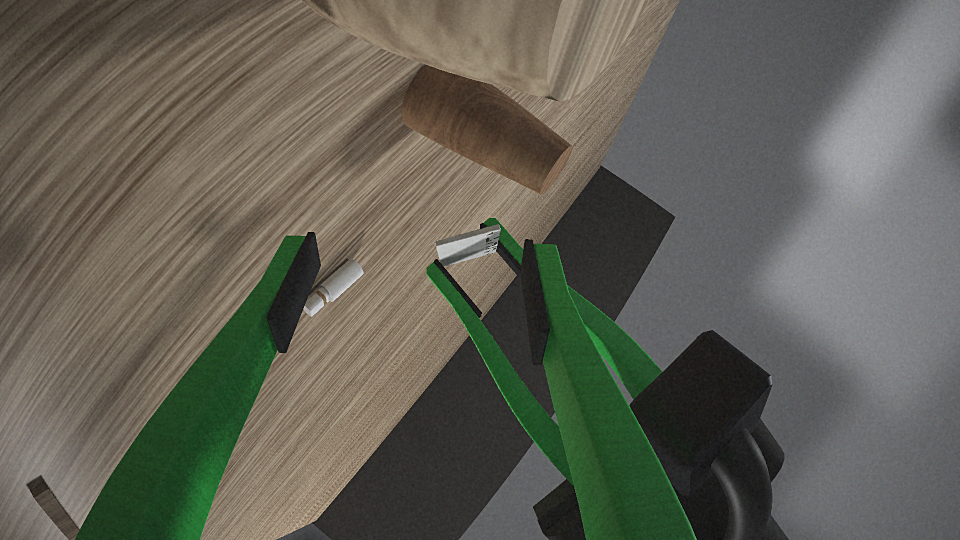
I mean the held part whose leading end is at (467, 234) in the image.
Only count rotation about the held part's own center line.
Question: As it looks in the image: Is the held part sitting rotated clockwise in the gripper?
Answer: yes
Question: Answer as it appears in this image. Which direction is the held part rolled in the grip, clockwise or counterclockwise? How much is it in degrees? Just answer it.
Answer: 24° clockwise
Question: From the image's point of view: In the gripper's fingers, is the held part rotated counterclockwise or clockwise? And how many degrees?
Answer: 24° clockwise
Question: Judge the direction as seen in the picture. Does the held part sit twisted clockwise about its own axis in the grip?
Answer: yes
